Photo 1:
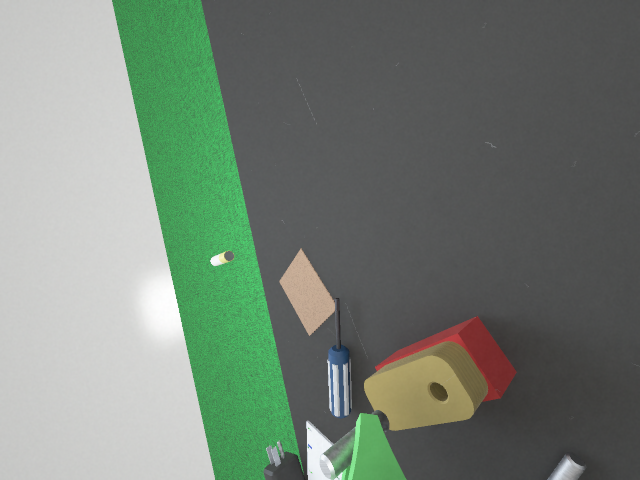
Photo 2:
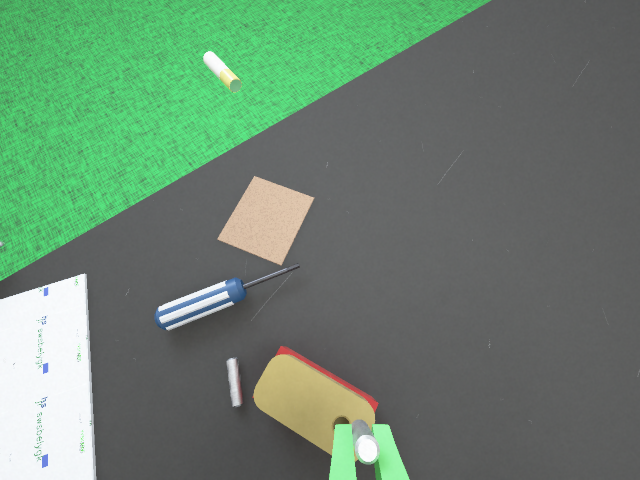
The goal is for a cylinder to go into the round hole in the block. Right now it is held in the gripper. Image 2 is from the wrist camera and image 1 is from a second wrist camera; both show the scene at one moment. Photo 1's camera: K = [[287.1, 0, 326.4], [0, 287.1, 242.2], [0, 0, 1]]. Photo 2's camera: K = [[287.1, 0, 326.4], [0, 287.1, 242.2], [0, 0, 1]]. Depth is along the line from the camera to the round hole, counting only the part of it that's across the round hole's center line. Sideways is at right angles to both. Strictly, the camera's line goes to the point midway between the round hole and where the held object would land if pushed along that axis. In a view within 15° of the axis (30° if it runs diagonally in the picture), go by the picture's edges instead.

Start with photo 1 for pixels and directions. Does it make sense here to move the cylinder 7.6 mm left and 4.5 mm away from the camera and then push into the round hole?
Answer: Not yet. That move goes the wrong way. Tilt the cylinder's tail end 2.0 degrees right, pivoting on its tip. Shift the cylinder 7.6 mm right and 4.5 mm away from the camera. Then slide it straight in.
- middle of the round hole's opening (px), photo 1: [437, 392]
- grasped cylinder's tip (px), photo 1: [383, 418]
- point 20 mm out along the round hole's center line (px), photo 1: [416, 416]
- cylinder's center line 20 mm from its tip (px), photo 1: [347, 449]
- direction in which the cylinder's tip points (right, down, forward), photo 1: [0.75, -0.15, 0.64]
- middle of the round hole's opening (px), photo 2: [341, 426]
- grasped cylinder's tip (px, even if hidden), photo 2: [359, 429]
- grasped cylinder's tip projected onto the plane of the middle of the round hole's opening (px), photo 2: [352, 411]
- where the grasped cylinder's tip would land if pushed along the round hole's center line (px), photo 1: [429, 374]
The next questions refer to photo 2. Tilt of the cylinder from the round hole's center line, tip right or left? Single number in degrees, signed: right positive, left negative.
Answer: 0.7
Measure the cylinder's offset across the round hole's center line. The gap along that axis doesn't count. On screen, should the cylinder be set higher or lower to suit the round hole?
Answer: lower
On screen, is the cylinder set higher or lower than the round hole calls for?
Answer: higher
